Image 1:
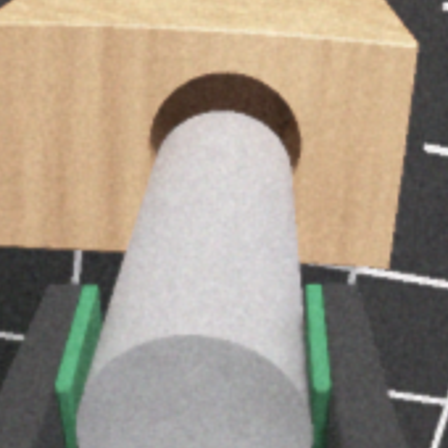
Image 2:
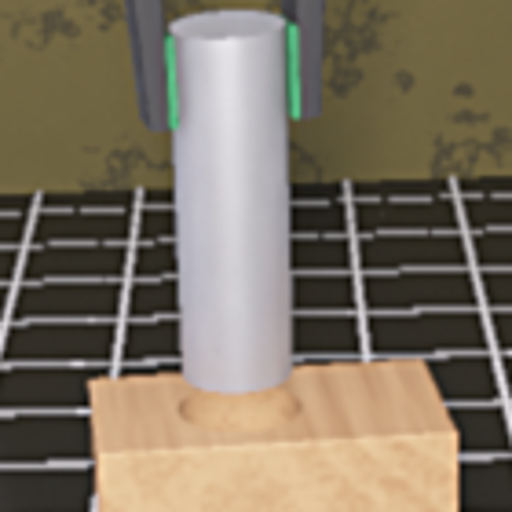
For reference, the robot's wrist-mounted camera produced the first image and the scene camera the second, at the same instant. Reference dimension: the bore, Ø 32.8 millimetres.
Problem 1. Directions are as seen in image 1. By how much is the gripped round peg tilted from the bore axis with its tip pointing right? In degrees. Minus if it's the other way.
0

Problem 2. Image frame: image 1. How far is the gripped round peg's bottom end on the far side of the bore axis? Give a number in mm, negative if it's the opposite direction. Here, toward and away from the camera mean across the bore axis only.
+4.4

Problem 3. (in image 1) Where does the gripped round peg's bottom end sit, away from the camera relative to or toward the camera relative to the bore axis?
away
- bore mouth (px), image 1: [224, 145]
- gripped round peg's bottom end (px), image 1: [222, 177]
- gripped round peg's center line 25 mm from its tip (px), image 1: [217, 222]
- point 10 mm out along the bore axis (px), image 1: [223, 160]
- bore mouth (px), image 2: [239, 407]
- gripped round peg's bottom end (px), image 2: [237, 372]
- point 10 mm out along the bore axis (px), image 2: [238, 372]
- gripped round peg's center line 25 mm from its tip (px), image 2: [234, 284]
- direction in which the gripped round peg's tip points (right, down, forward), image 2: [0.09, 0.92, 0.38]
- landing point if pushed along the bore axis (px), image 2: [237, 401]
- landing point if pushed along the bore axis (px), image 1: [223, 165]

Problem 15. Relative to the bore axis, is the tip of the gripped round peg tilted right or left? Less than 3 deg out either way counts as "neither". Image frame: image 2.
neither

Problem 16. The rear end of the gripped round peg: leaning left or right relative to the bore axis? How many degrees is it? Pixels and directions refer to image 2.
0 deg

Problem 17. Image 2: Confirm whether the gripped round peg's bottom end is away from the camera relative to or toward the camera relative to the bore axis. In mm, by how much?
4.4 mm away

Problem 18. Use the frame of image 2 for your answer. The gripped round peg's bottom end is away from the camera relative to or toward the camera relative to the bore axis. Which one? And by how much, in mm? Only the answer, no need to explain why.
4.4 mm away
